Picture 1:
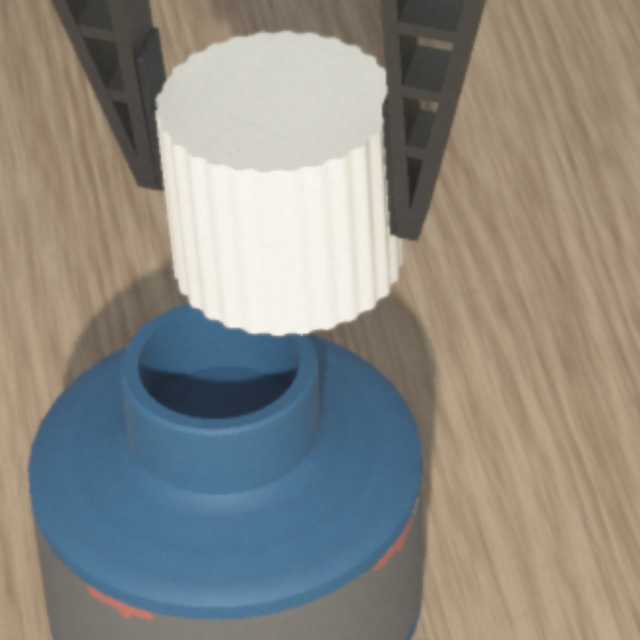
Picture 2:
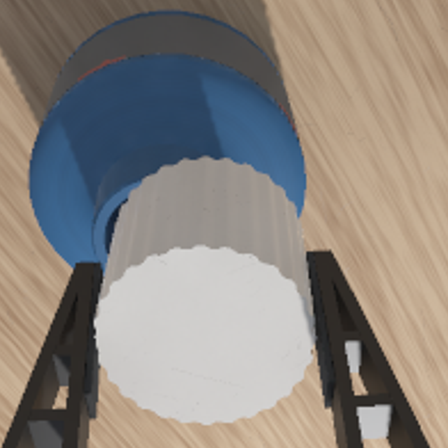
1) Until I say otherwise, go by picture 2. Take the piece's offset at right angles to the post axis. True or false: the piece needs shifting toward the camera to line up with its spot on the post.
False

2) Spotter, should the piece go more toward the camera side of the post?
No

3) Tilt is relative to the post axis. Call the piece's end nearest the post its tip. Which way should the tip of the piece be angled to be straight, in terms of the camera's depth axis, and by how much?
Toward the camera, 2°

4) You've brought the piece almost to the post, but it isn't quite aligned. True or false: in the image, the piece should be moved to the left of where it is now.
True

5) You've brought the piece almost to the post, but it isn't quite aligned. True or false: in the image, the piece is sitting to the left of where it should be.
False

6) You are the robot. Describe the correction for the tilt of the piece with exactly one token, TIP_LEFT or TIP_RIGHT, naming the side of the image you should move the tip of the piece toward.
TIP_LEFT
